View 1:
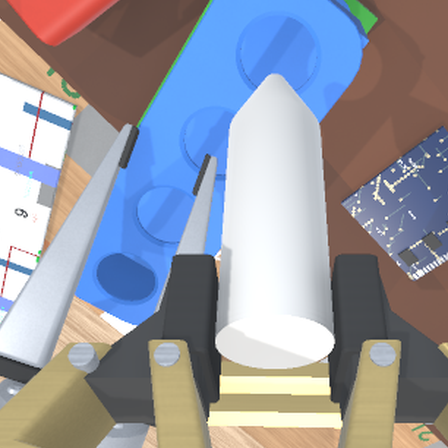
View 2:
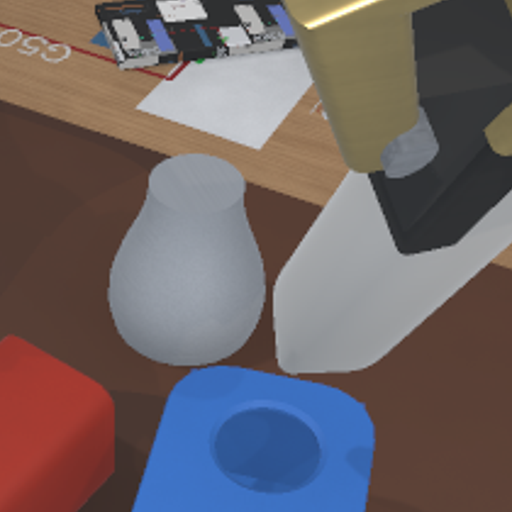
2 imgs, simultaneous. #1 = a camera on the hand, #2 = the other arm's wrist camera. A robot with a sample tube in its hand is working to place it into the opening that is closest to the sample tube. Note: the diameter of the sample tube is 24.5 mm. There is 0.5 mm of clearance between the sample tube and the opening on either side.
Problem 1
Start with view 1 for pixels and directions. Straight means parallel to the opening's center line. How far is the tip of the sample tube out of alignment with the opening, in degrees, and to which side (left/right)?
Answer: 2 degrees, left

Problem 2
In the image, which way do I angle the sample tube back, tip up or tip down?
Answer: Tip down
